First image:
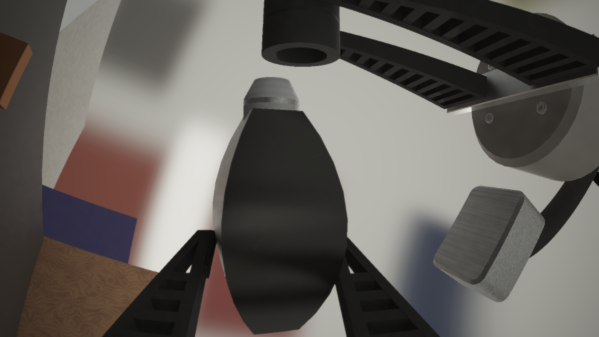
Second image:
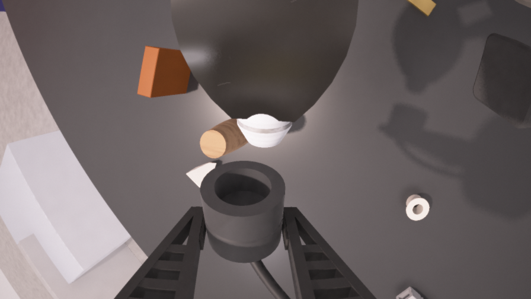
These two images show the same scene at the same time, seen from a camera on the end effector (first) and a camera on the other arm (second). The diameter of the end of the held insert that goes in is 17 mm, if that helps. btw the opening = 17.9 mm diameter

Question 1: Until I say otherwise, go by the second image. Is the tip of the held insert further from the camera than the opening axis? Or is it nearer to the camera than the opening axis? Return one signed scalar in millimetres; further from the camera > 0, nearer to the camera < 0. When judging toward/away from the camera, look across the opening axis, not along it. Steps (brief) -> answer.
The second image: tip at [264, 137], opening at [242, 185]
The first image: tip at [272, 81], opening at [300, 56]
Let g be the gap along the axis, d the offset away from the second image's camera, and s the offset to the right in the second image
s ≈ 6.8 mm
In the second image it looks 14.9 mm out along the axis: 0.76 g + 0.65 d - 0.03 s = 14.9
In the first image it looks -8.7 mm across the axis (right is positive): -0.98 d + 0.19 s = -8.7
Solving: g = 11.2 mm, d = 10.2 mm
Final answer: 10.2
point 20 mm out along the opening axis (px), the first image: [300, 113]
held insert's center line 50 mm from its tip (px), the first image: [269, 243]
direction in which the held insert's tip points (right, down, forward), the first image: [0.02, -1.00, -0.02]
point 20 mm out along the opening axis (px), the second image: [241, 129]
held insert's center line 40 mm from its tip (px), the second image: [267, 9]
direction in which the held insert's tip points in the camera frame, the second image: [-0.02, 0.83, 0.55]
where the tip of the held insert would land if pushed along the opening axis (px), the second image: [263, 166]
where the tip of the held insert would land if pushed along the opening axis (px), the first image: [273, 47]
